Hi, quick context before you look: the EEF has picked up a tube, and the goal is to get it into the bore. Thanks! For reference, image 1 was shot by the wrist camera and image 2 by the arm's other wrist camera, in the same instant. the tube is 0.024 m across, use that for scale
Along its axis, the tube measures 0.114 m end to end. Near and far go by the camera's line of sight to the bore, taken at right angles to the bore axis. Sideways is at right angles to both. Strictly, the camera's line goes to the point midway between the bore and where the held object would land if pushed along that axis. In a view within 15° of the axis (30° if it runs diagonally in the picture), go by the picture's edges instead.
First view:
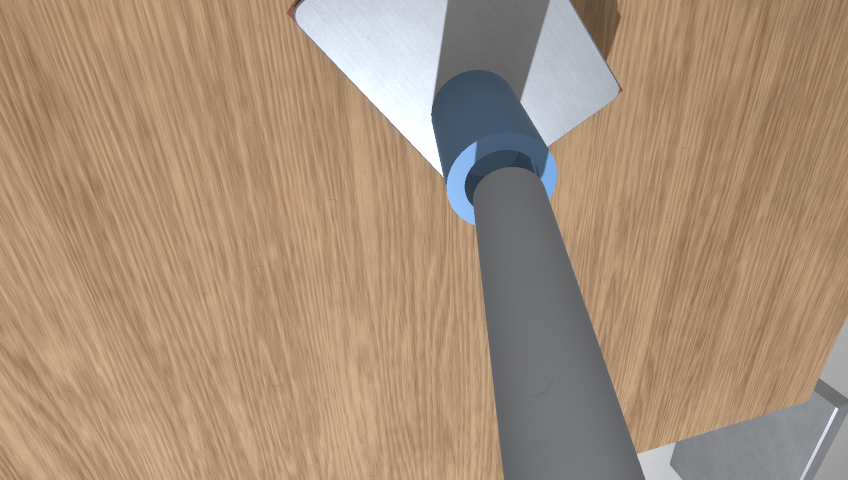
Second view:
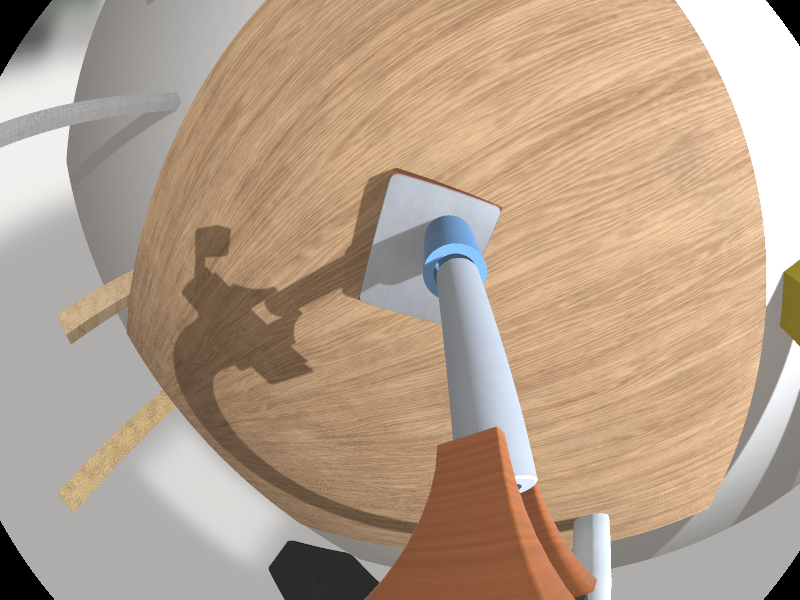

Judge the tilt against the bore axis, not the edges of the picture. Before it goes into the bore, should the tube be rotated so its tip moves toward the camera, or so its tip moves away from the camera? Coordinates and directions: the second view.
It should be rotated so its tip moves away from the camera.
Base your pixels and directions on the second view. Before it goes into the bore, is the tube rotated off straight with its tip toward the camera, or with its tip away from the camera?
It's rotated with its tip toward the camera.
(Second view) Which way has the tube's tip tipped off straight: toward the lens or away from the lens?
Toward the lens, by 5°.
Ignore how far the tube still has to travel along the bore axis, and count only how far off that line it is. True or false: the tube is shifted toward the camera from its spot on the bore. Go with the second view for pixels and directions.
True
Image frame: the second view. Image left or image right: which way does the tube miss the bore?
Image right
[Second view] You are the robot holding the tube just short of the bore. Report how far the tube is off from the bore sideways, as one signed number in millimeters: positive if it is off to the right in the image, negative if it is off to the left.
+1.1 mm
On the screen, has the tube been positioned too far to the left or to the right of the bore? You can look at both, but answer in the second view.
It has been positioned too far to the right.
